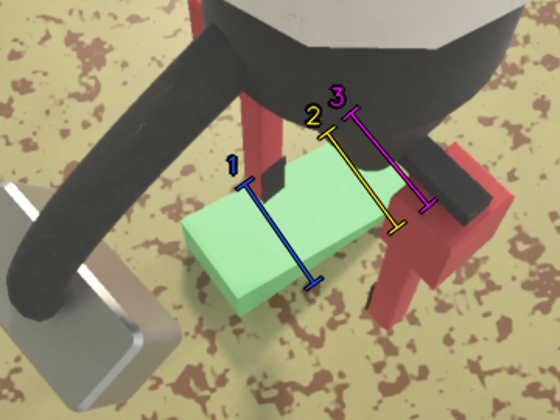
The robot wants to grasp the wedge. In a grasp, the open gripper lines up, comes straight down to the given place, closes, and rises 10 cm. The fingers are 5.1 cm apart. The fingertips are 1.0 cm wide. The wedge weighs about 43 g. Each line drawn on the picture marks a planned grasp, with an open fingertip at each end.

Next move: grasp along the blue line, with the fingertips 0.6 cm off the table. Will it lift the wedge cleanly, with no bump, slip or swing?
Yes.
